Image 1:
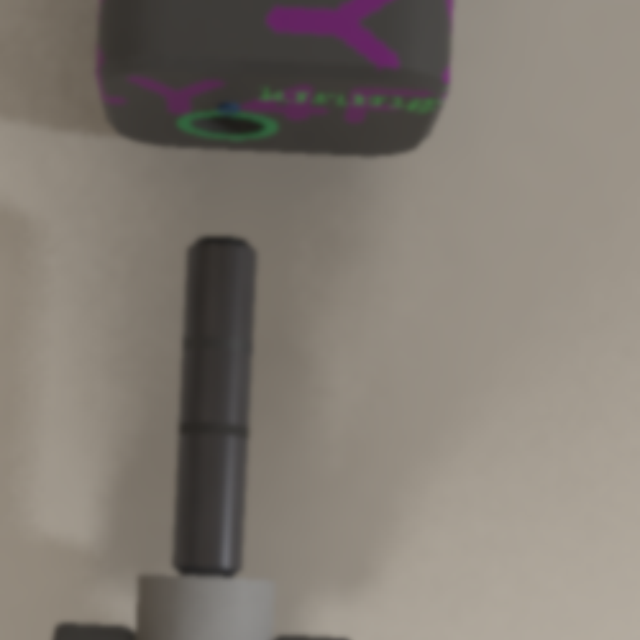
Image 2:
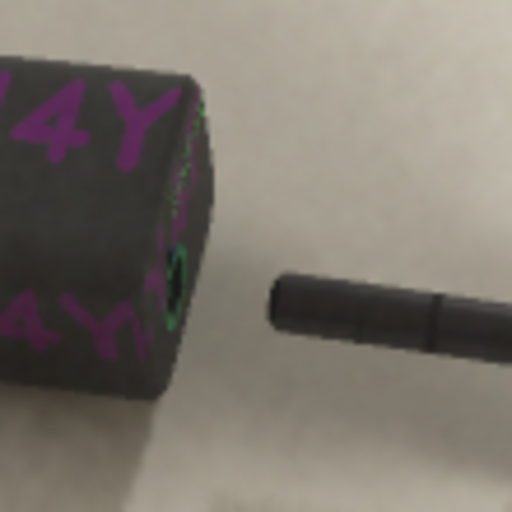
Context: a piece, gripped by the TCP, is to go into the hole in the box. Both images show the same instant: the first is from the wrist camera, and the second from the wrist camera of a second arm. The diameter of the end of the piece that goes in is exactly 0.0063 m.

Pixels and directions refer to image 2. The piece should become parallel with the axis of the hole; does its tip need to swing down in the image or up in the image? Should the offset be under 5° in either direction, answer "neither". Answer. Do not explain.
neither
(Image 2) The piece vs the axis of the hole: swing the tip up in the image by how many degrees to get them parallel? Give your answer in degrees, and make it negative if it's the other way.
0.0
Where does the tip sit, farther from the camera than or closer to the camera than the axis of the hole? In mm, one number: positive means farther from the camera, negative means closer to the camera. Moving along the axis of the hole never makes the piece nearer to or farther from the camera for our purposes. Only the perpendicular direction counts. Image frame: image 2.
0
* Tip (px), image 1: (222, 240)
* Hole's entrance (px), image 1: (227, 125)
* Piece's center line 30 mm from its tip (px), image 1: (206, 578)
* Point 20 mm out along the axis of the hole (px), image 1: (217, 351)
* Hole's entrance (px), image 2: (175, 287)
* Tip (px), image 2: (272, 300)
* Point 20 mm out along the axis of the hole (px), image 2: (366, 313)
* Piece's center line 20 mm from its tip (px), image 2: (464, 327)
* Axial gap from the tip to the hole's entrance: 10 mm
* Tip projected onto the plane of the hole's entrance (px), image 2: (175, 288)
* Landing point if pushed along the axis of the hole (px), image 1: (227, 125)
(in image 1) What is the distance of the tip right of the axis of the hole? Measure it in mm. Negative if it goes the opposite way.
0
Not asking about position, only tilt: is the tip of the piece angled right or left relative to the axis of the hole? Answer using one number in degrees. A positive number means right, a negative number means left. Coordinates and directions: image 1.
0.0
